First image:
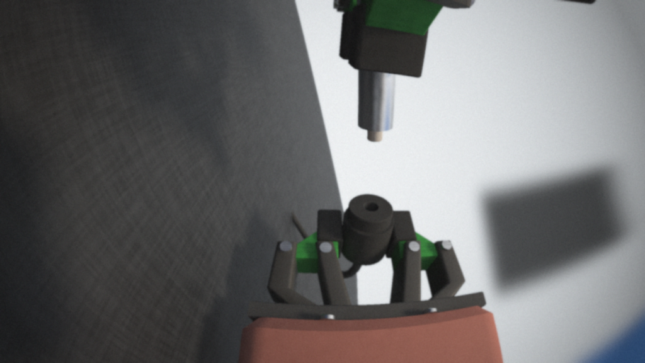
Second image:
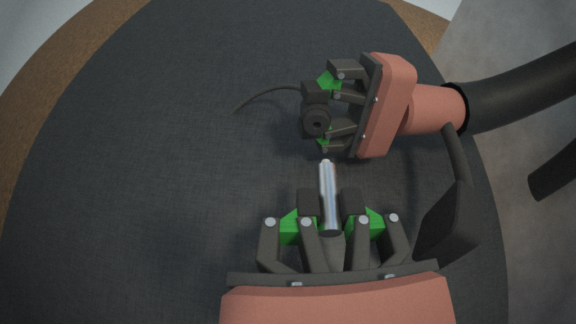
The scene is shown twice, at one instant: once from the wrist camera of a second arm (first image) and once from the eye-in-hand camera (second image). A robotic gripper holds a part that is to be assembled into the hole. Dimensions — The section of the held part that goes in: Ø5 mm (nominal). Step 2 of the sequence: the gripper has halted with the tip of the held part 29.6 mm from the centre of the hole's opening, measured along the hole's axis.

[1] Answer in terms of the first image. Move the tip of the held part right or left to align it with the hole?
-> right
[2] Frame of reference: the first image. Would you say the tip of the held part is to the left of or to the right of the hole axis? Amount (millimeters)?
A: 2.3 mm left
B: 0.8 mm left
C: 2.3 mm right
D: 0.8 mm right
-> A
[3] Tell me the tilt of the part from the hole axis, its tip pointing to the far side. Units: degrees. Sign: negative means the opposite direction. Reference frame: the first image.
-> 0
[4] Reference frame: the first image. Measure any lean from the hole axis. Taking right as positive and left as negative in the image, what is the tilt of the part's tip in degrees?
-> 4°
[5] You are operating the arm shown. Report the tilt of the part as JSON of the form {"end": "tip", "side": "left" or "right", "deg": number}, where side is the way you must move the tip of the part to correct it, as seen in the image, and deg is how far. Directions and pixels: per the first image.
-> {"end": "tip", "side": "left", "deg": 4}
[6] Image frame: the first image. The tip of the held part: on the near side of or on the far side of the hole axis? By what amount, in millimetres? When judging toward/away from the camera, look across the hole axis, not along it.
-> near side, 3.9 mm
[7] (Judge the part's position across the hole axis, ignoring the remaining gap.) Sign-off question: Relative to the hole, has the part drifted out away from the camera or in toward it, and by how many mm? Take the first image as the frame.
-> In toward the camera, 3.9 mm
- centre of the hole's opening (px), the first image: [371, 206]
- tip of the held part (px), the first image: [374, 139]
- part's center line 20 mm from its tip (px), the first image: [376, 76]
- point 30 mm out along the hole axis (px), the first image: [382, 134]
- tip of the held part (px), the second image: [325, 161]
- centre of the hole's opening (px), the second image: [316, 125]
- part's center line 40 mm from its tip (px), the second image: [329, 226]
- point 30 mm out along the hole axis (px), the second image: [321, 157]
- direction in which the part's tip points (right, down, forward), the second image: [0.04, -0.77, 0.64]
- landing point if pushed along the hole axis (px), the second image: [320, 129]
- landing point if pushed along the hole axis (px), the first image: [364, 211]
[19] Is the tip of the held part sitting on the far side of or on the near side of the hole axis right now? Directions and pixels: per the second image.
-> far side
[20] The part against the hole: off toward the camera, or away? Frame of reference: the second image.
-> away
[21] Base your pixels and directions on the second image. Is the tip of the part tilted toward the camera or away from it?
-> toward
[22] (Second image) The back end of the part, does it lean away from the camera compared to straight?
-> Yes
